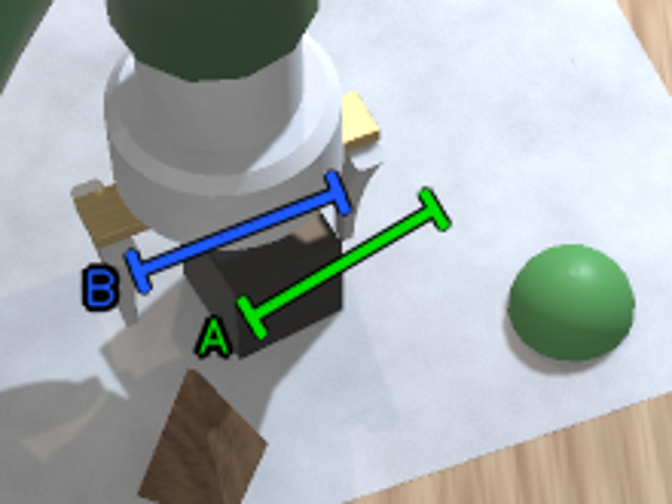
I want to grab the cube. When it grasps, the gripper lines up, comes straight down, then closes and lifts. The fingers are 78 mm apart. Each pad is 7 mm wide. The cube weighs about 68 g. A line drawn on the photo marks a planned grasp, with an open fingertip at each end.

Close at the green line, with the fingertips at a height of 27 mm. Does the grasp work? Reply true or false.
false
